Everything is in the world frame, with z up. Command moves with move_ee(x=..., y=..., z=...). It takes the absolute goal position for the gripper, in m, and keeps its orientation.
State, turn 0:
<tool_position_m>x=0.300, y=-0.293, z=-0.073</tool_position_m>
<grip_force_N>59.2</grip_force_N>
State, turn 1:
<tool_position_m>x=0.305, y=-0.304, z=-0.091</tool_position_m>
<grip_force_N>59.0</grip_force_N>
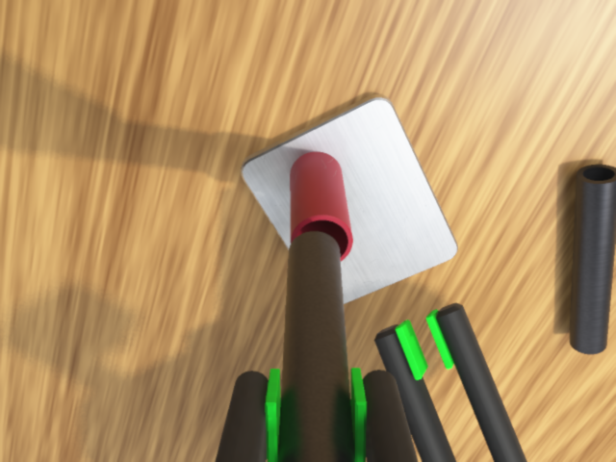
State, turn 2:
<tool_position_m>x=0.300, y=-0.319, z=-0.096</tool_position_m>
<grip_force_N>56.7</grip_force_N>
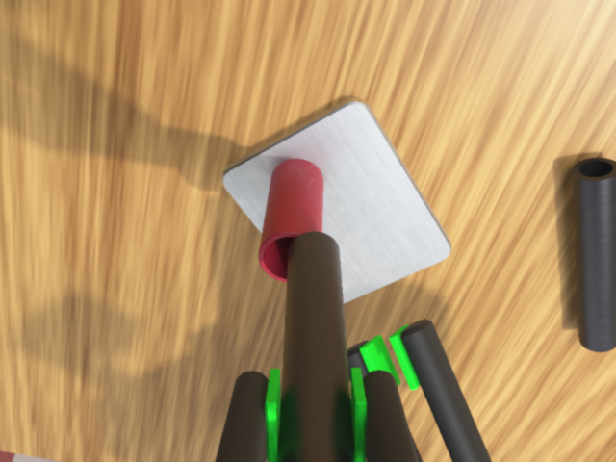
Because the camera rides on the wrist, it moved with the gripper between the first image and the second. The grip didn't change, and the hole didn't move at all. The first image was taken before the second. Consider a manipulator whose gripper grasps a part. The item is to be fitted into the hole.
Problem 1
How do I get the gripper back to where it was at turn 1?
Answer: move_ee(x=0.305, y=-0.304, z=-0.091)
